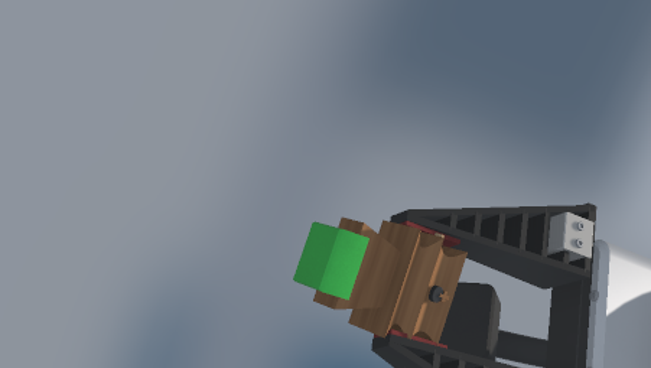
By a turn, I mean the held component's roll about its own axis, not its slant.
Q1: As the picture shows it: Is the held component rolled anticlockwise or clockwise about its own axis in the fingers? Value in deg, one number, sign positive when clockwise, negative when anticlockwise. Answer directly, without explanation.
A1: 20
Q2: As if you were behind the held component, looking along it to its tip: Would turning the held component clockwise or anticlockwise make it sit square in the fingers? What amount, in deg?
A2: 20 deg clockwise
